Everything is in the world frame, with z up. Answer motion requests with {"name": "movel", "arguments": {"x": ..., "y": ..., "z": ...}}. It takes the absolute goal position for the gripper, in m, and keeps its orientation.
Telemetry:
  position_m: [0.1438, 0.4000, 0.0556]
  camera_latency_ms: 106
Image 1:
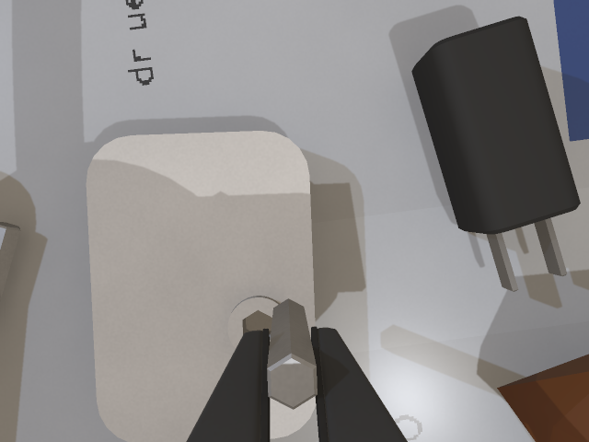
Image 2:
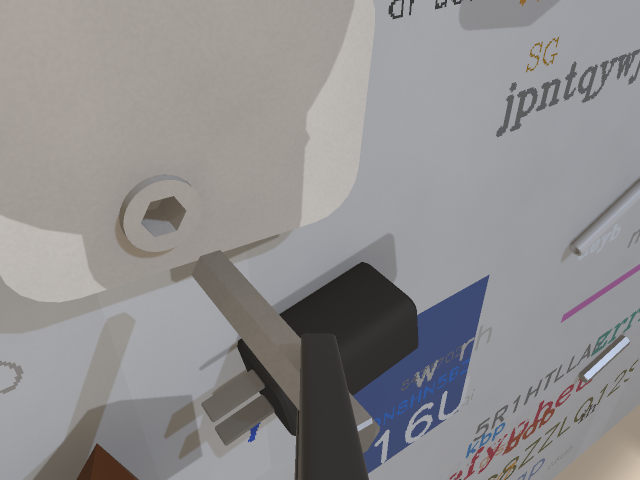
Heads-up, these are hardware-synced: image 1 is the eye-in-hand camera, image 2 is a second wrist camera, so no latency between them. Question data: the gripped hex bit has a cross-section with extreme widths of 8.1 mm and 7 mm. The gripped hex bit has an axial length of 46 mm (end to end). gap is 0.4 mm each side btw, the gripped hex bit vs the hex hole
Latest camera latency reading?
106 ms
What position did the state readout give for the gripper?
[0.1438, 0.4000, 0.0556]
